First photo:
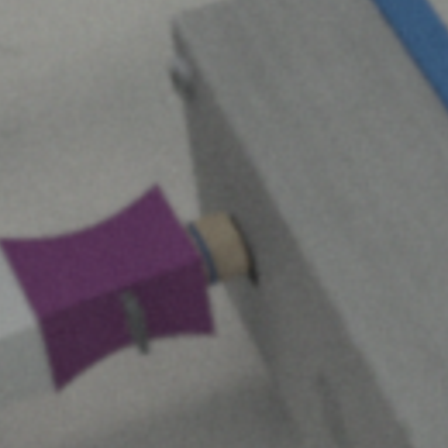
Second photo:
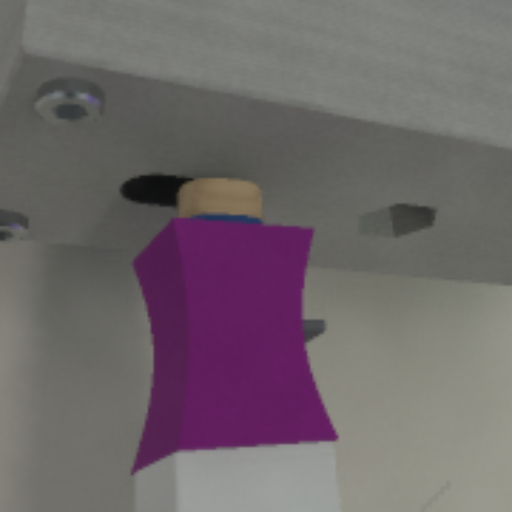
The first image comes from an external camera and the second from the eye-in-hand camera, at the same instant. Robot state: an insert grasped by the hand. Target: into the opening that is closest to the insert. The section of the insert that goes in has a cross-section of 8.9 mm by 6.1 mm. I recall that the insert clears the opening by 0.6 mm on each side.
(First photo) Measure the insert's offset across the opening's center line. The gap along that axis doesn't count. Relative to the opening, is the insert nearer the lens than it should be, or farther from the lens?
Nearer
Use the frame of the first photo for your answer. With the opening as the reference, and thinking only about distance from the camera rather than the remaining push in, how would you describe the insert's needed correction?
Further from the camera
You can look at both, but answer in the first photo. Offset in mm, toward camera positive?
6 mm
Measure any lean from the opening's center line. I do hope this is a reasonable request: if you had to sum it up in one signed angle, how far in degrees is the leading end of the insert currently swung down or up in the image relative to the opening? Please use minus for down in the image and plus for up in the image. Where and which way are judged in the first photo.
+2°
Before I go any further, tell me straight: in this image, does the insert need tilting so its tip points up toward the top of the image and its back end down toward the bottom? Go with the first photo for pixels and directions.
No
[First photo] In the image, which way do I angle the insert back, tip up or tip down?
Tip down
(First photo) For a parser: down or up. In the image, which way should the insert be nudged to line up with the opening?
down
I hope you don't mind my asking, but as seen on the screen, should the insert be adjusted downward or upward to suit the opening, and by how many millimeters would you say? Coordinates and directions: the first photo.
Downward, 1 mm
